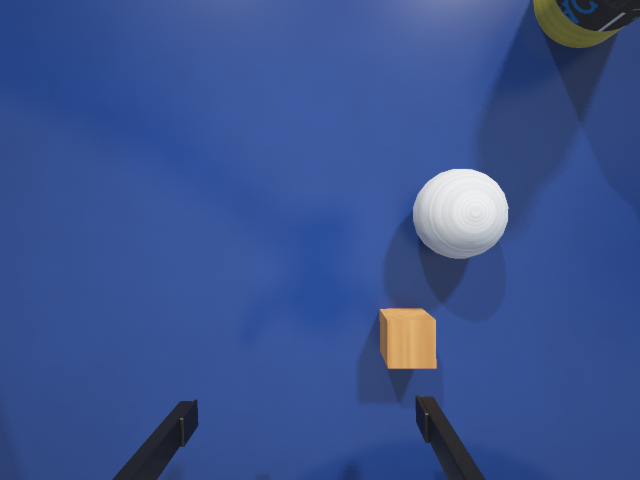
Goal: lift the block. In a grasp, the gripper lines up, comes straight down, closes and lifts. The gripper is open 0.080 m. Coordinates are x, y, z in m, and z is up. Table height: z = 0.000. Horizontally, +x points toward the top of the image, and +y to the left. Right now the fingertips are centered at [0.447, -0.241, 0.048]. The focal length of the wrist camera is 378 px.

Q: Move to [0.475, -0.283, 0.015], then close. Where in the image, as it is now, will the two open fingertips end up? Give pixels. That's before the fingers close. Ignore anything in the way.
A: [316, 317] and [494, 313]

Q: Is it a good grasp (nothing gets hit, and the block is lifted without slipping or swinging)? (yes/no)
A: yes
